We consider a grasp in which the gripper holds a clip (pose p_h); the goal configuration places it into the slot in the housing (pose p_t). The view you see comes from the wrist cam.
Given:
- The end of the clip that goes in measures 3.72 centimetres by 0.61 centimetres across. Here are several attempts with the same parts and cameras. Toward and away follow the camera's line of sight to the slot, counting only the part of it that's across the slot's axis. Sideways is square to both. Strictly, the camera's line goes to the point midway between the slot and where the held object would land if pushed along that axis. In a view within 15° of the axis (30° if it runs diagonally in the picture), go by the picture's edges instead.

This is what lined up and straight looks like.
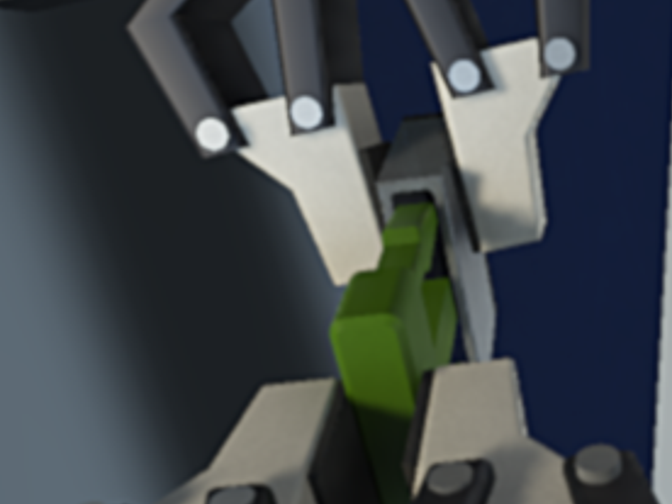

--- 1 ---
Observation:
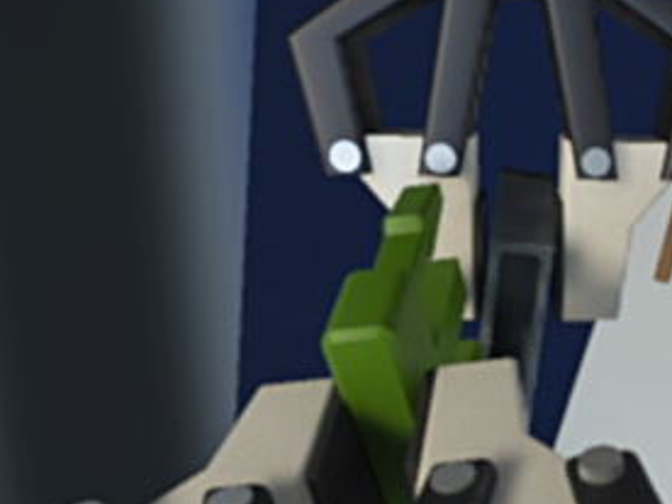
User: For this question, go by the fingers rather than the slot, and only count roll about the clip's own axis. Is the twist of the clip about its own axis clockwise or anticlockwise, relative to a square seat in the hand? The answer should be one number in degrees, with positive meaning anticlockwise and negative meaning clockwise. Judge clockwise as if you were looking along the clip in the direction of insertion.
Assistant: 2
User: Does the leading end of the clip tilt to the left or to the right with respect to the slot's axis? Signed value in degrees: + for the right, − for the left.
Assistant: 2
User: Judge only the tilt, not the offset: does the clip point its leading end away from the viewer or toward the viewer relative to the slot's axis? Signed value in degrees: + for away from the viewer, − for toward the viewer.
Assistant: -6
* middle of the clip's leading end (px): (445, 276)

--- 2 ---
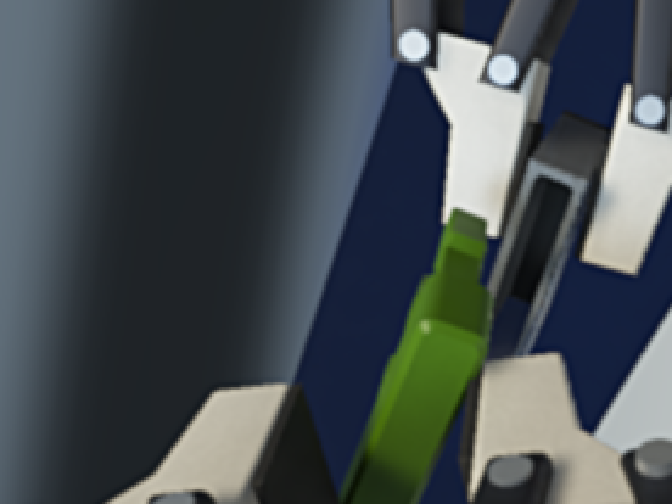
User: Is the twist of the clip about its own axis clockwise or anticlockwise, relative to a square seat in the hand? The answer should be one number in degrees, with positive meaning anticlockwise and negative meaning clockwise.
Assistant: -31
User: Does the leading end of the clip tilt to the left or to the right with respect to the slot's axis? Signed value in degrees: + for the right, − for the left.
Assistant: -11
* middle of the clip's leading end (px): (435, 298)

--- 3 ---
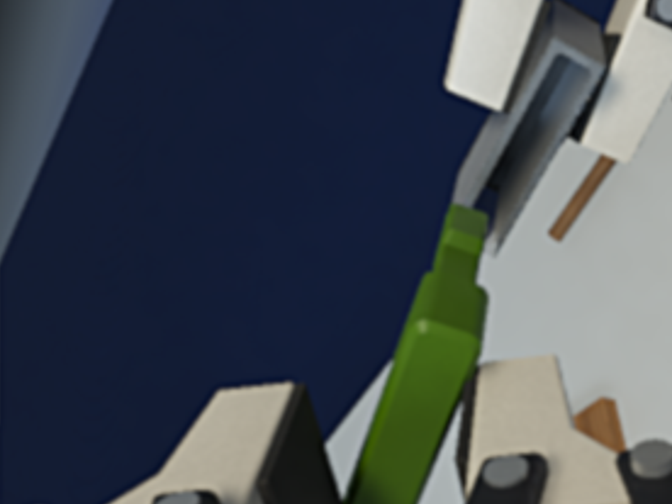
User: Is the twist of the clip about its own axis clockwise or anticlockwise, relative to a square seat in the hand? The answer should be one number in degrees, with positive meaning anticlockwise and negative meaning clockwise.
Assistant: -29
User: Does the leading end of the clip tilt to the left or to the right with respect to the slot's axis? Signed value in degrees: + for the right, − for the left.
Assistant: 0
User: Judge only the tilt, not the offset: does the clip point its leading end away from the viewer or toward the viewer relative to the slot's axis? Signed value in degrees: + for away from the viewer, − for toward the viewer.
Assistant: -1
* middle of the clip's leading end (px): (437, 295)

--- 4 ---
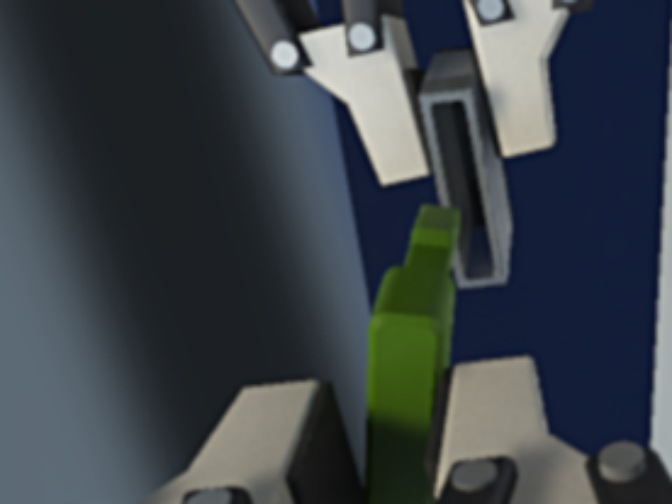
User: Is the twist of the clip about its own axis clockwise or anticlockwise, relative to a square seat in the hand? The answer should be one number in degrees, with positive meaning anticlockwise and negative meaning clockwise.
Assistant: -14
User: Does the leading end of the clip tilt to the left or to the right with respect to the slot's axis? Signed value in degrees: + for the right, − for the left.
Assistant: 0
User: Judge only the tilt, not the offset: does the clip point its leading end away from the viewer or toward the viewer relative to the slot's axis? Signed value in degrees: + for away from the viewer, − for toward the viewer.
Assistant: 1
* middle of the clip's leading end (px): (435, 300)

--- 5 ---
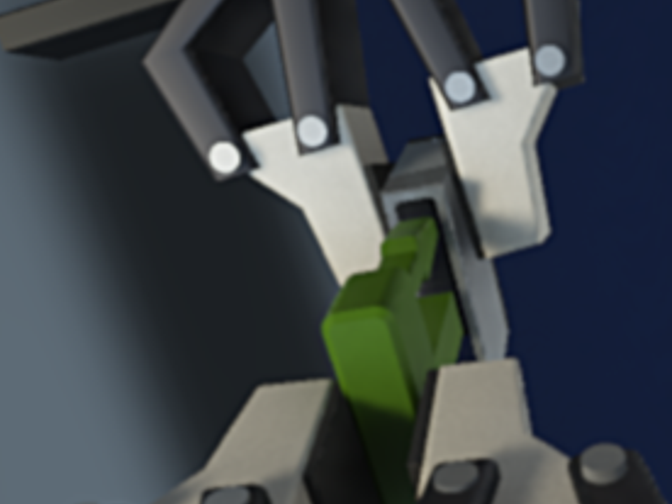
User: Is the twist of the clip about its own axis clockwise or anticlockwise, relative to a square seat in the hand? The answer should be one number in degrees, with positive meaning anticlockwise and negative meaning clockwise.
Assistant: 4
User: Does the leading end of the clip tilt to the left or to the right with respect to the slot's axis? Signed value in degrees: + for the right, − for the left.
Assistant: 0
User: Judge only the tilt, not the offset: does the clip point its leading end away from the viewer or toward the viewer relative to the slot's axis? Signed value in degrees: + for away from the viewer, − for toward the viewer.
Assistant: 0
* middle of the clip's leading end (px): (439, 314)

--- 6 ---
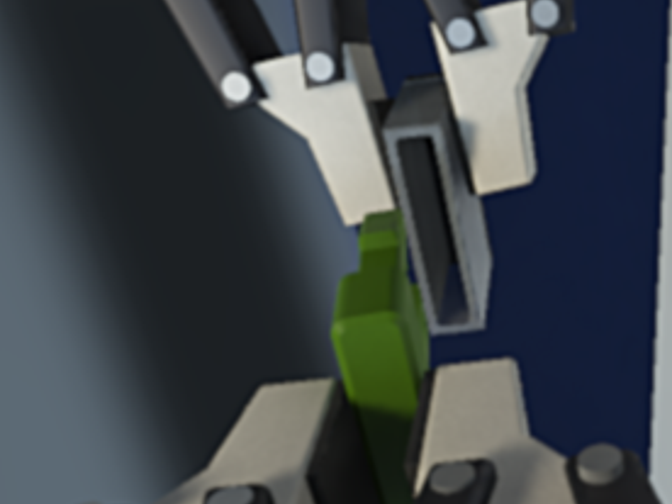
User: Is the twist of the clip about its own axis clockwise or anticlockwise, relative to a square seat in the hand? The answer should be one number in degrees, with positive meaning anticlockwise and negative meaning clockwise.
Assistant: 0
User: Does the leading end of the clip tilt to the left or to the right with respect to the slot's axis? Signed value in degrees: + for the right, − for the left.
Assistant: -6
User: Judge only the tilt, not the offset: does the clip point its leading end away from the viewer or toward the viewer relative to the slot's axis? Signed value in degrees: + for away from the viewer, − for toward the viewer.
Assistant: 3
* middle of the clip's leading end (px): (404, 304)

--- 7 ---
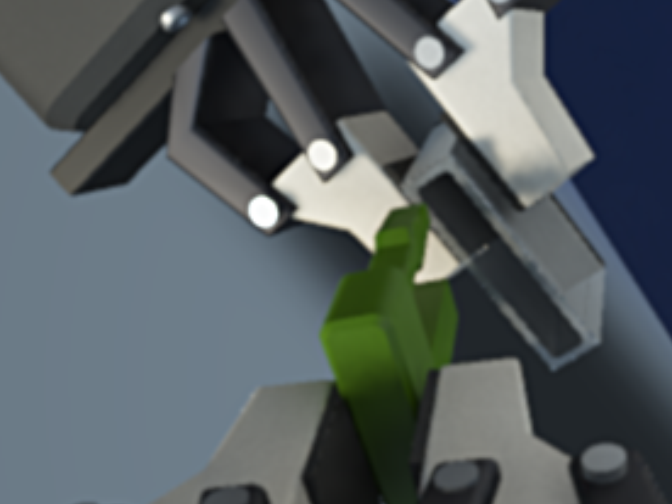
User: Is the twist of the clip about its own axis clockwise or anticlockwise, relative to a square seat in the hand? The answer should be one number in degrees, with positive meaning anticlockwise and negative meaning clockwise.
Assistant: 4
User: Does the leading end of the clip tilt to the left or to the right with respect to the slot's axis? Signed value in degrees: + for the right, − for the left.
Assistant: -4
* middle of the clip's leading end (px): (434, 298)
